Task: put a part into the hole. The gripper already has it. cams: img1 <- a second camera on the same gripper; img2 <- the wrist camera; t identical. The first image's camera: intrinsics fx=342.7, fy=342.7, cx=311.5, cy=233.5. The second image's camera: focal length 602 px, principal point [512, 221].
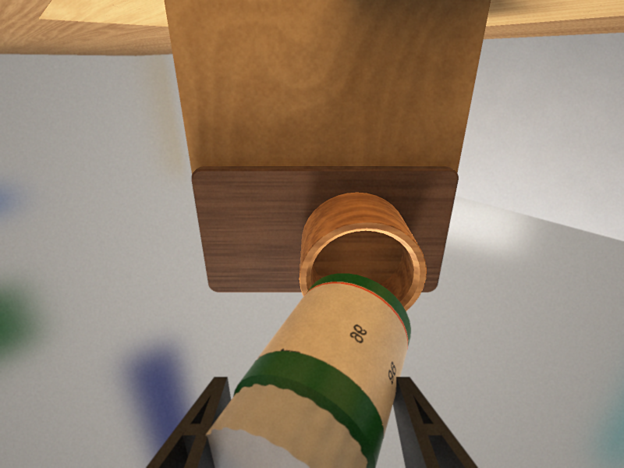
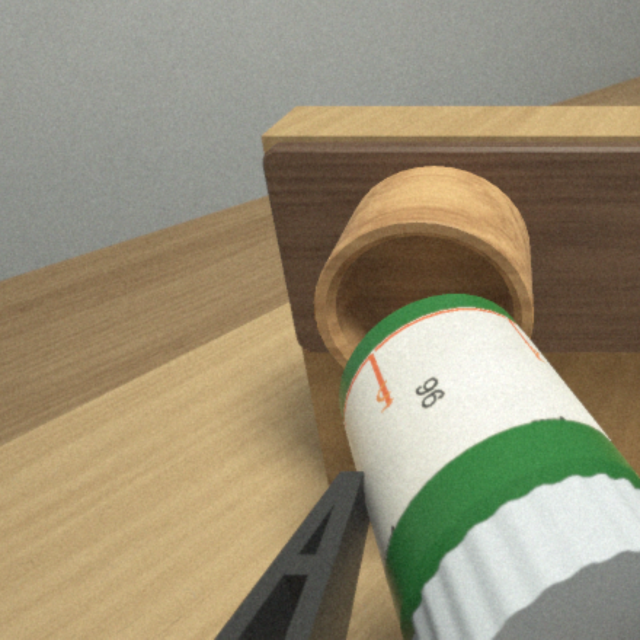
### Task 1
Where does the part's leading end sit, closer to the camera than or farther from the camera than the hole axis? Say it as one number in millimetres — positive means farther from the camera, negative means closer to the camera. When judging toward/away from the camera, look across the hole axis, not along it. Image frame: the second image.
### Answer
-2.9
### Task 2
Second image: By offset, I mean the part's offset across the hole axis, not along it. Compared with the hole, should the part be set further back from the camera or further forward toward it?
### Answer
Further back
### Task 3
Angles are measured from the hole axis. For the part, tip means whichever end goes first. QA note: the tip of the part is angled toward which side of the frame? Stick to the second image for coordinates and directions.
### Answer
Left
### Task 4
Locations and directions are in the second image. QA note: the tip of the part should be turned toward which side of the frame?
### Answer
Right
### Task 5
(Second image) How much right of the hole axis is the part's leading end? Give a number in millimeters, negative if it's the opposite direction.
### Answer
4.7
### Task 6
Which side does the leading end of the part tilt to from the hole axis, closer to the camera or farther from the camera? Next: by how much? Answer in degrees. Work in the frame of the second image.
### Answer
Farther, 7.1 deg
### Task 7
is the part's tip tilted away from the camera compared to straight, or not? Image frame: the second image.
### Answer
yes
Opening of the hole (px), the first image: [362, 279]
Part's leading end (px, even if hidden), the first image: [356, 317]
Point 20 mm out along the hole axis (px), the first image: [369, 309]
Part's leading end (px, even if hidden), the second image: [434, 373]
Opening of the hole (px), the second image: [424, 319]
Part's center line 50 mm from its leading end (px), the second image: [537, 573]
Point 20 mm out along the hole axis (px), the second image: [412, 372]
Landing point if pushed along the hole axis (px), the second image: [444, 312]
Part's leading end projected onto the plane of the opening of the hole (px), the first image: [350, 283]
